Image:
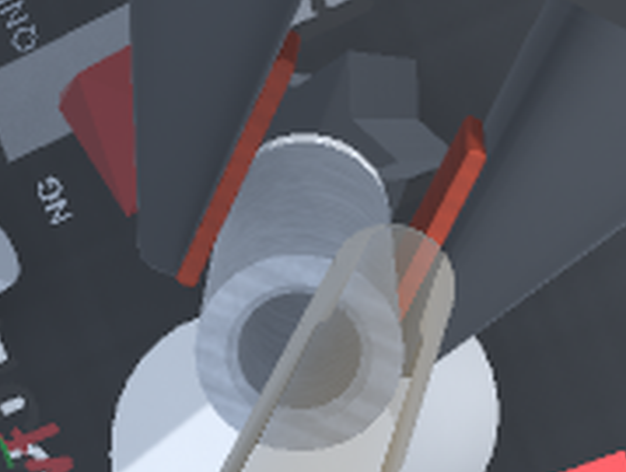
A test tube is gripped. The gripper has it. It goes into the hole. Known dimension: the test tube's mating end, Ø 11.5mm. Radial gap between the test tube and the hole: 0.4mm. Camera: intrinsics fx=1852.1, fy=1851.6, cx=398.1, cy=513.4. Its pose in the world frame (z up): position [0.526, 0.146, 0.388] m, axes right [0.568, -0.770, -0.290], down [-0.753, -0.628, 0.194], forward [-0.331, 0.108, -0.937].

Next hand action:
Tilt the test tube's tail end 9° right, pivoting on its tip. Move the test tube 9.0 mm left and 11.3 mm away from the camera. Then slide it straight in.
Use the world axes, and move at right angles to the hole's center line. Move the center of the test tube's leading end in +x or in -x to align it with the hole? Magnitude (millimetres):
-x, 14.4 mm
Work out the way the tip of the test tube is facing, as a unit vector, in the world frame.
[0.08, 0.26, -0.96]
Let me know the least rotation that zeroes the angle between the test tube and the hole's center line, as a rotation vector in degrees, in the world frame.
[8, 4, 2]
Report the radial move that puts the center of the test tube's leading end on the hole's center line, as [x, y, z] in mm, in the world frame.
[-14.4, 0.8, 0.3]
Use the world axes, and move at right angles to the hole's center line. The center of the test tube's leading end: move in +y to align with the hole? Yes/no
yes
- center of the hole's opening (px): (299, 355)
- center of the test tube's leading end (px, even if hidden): (393, 282)
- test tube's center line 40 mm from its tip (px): (322, 452)
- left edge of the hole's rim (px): (236, 356)
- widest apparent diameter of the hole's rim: 125 px
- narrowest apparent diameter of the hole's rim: 116 px
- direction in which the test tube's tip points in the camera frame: [0.12, -0.41, 0.90]
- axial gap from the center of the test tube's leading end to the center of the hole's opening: 12.3 mm
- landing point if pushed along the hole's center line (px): (389, 243)
